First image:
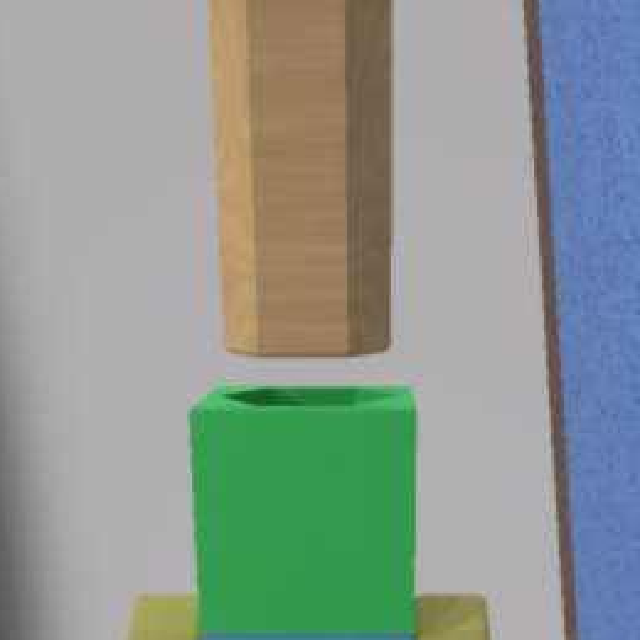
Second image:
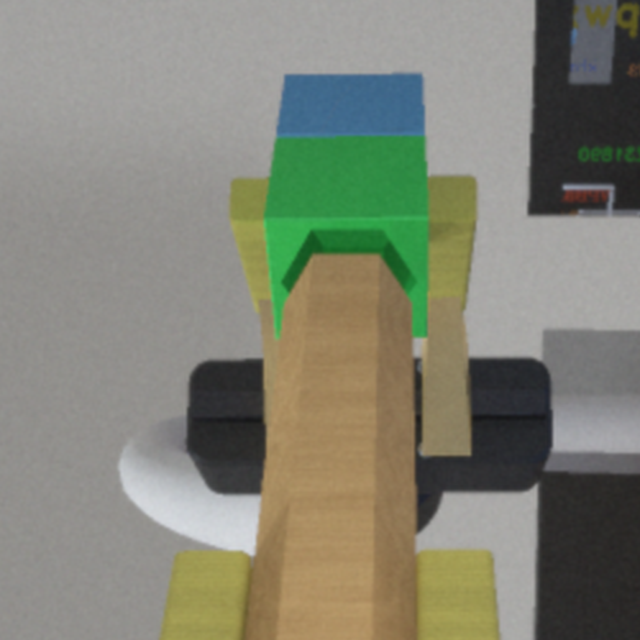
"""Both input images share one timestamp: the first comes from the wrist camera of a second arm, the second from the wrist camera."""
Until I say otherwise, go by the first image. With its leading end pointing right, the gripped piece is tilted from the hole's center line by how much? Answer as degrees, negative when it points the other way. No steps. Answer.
0
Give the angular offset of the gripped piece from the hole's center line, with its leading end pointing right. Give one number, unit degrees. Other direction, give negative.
0
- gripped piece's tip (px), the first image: (307, 352)
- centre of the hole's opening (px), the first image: (308, 395)
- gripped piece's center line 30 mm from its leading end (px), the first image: (302, 106)
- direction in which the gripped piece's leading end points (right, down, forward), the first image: [0.00, 0.95, 0.30]
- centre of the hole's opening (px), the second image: (348, 281)
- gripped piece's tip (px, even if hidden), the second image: (348, 301)
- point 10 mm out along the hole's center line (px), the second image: (347, 314)
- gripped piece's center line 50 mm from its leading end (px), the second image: (338, 501)
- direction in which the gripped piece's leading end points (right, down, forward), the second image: [0.00, -0.73, 0.69]
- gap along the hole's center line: 5.7 mm
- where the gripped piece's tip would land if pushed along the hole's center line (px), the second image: (349, 282)
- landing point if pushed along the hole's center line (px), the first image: (308, 396)
